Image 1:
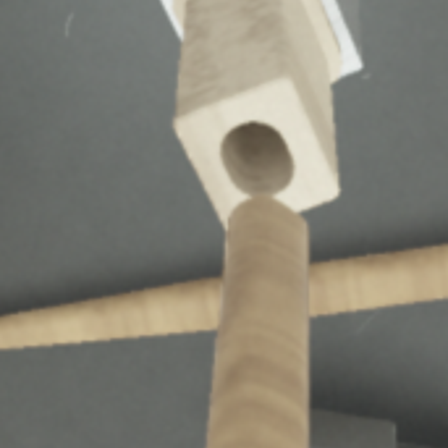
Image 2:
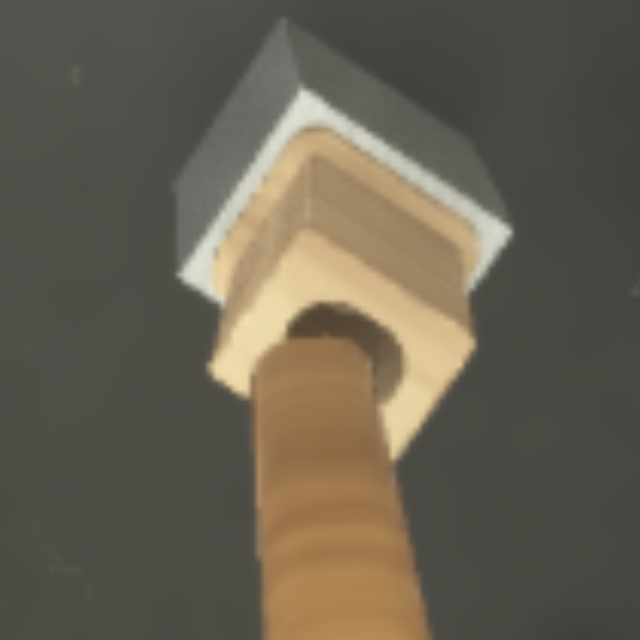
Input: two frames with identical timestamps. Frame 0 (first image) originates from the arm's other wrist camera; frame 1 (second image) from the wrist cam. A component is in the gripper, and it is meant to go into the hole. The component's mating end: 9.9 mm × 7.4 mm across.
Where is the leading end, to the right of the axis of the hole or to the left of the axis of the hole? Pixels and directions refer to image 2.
left

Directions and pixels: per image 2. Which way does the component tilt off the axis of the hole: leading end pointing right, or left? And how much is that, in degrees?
left, 3.3°

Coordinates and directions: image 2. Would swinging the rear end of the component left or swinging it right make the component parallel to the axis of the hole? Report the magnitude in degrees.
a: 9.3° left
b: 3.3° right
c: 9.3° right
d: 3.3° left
d

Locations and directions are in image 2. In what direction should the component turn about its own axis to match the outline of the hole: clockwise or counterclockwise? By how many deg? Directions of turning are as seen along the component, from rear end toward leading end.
clockwise, 36.9°

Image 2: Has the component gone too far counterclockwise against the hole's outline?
Yes

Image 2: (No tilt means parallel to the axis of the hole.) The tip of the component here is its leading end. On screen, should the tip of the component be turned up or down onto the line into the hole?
down

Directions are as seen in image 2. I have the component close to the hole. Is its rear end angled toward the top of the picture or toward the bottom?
Bottom

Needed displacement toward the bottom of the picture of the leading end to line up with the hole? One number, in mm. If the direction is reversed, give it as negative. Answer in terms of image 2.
1

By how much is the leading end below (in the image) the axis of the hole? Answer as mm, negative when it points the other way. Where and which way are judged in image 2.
-1
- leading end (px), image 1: [269, 214]
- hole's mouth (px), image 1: [257, 160]
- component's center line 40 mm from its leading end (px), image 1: [259, 401]
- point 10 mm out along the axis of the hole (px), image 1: [257, 201]
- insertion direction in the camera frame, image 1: [0.02, -0.63, 0.77]
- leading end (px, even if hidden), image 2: [310, 367]
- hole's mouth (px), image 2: [343, 357]
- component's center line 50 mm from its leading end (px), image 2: [341, 599]
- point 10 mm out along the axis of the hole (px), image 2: [342, 388]
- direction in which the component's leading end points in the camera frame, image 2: [-0.08, -0.42, 0.91]
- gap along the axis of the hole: 8 mm
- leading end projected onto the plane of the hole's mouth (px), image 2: [312, 341]
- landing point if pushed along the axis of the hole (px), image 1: [268, 178]

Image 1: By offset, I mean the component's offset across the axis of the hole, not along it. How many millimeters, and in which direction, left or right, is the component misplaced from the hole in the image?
1 mm, right
